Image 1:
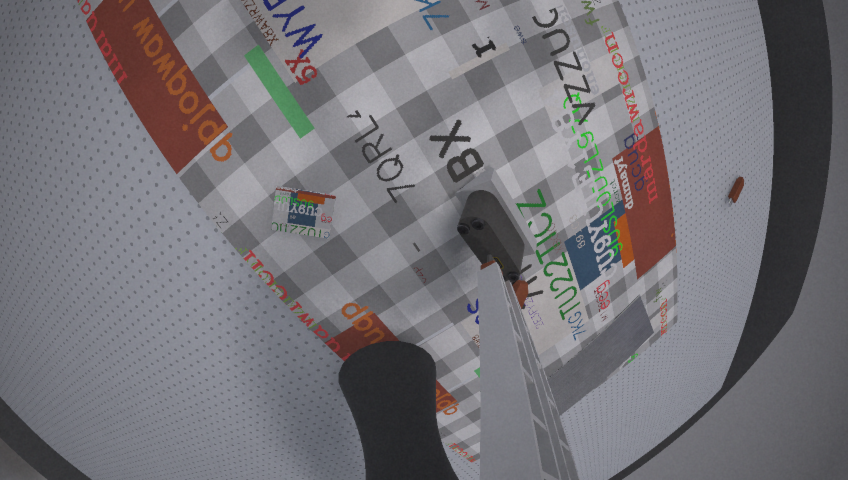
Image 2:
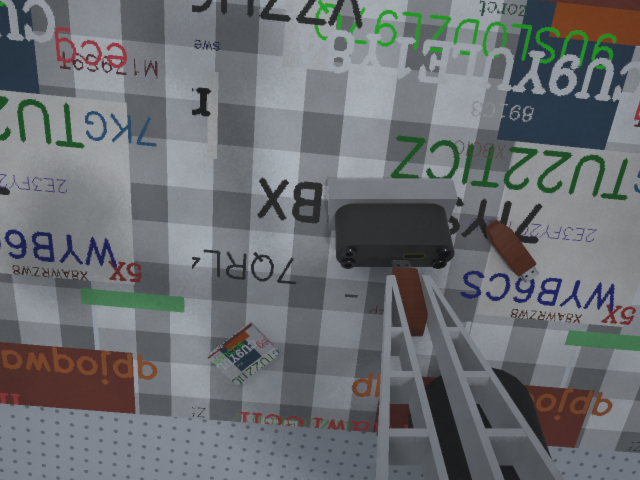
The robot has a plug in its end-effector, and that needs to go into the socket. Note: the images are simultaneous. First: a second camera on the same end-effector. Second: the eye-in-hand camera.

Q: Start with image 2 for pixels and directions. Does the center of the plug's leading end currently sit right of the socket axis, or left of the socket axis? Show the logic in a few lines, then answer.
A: Tip at (401, 261), socket at (414, 256)
Gap along the axis ≈ 3.1 mm
Pushed straight in, it lands at (400, 255)
Its miss has a component of 13.8 px left
Scale that way ≈ 2.35 px/mm
Offset = 13.8 / 2.35 = 5.9 mm
Final answer: Left
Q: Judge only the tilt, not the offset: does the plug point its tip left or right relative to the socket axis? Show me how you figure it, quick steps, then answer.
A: Tip at (401, 261)
30 mm back along its center line: (412, 320)
If it were straight, that would be at (409, 327)
The difference has a component of 3.9 px right
At about 2.67 px/mm, that's 3.9 / 2.67 = 1.5 mm
Its tail end leans asin(1.5 / 30) = 3° that way, so its tip points left
Final answer: Left
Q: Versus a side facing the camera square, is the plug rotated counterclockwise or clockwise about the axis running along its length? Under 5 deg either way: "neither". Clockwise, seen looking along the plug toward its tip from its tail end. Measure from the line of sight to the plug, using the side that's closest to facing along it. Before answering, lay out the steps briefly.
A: Across its tip, its midline runs from (391, 261) to (410, 261)
Square to the camera, that would run from (391, 263) to (410, 260)
So it's rolled about 15° clockwise
Final answer: Clockwise
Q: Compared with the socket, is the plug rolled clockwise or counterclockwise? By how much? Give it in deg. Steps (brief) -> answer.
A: Across its tip, its midline runs from (391, 261) to (410, 261)
Matched to the socket, that would run from (391, 261) to (410, 261)
So it's rolled about 0°
Final answer: 0 deg
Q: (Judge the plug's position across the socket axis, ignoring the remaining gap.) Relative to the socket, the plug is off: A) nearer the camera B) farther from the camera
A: A
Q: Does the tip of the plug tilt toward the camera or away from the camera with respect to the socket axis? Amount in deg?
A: 11 deg away
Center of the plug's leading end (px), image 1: (492, 259)
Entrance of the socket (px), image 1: (497, 262)
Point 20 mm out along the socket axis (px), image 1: (490, 291)
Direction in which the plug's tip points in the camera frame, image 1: [0.16, -0.63, 0.76]
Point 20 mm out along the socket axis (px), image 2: (420, 297)
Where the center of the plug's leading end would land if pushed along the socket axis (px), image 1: (493, 255)
